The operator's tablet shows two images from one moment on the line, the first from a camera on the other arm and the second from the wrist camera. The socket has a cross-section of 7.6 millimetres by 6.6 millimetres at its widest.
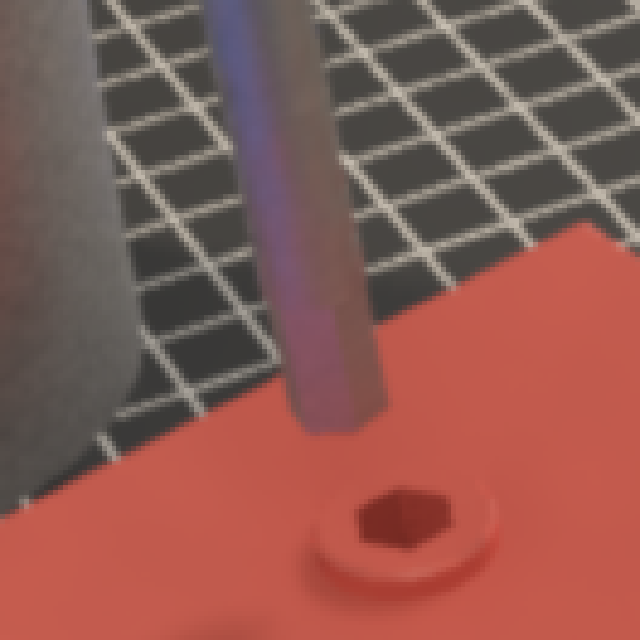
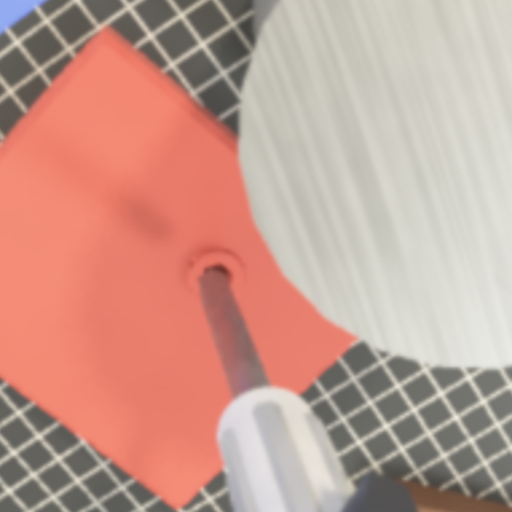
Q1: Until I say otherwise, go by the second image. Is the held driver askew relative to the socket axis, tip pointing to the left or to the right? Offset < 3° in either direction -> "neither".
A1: Left
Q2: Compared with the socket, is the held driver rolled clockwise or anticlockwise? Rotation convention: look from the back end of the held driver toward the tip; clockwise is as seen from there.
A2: Anticlockwise
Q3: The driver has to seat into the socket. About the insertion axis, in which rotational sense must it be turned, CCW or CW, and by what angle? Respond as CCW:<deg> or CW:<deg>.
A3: CW:15
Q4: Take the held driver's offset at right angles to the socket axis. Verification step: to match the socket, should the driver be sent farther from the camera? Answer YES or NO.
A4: YES
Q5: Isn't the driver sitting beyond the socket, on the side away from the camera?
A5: No
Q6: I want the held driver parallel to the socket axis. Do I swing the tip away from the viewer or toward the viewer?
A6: Toward
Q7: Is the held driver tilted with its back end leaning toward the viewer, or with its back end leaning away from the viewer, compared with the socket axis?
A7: Toward
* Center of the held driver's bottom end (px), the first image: [340, 413]
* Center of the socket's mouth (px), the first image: [404, 518]
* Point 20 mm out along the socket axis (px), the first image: [364, 278]
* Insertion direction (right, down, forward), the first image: [0.07, 0.72, 0.69]
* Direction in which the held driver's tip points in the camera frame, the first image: [0.11, 0.77, 0.63]
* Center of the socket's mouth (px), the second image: [217, 278]
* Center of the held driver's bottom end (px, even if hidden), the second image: [212, 283]
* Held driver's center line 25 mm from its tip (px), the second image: [226, 323]
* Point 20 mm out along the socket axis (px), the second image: [221, 313]
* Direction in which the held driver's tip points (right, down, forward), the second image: [-0.09, -0.52, 0.85]
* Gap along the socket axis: 10.0 mm
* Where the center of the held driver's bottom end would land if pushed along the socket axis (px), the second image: [210, 267]
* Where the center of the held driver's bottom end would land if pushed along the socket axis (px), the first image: [361, 531]
